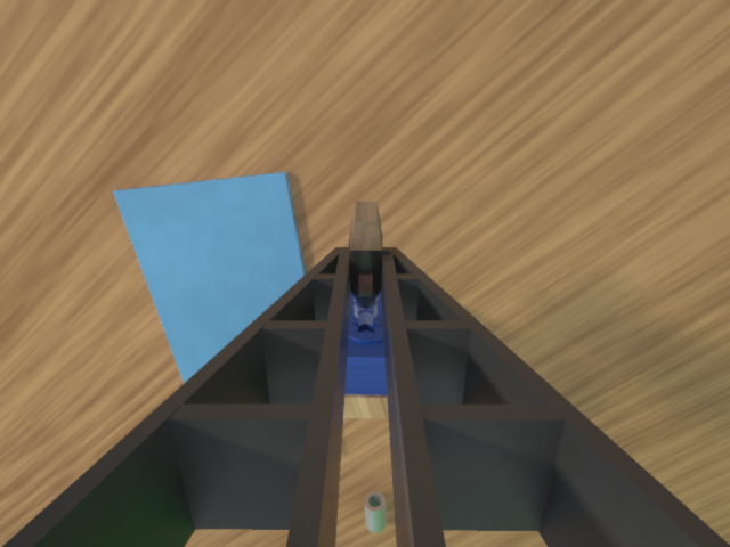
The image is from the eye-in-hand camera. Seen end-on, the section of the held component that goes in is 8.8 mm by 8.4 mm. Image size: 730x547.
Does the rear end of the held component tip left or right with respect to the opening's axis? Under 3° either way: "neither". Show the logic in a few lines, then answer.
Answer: Leading end at (365,318)
50 mm back along its center line: (366,214)
If it were straight, that would be at (369,187)
The difference has a component of 2.6 px left
At about 3.22 px/mm, that's 2.6 / 3.22 = 0.8 mm
Its rear end leans asin(0.8 / 50) = 1° that way, so its leading end points right
Final answer: neither

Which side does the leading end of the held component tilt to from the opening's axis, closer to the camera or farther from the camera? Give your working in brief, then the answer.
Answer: If it were straight, the held component would be seen about 58° from end-on
It's seen about 38° from end-on
Its rear end leans 58 - 38 = 20° closer to the camera, so its leading end points farther from the camera
Final answer: Farther

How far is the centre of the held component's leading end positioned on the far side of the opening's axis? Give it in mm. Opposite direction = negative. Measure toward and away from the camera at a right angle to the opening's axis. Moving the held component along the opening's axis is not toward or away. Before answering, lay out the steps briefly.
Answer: Leading end at (365,318), opening at (366,326)
Gap along the axis ≈ 4.4 mm
Pushed straight in, it lands at (365,328)
Its miss has a component of 2.2 px closer to the camera
Scale that way ≈ 1.42 px/mm
Offset = 2.2 / 1.42 = 1.5 mm
Final answer: -1.5

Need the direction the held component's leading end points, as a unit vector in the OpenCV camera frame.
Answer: [0.00, 0.68, 0.73]

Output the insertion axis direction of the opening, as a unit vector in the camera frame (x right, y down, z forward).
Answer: [-0.02, 0.90, 0.44]
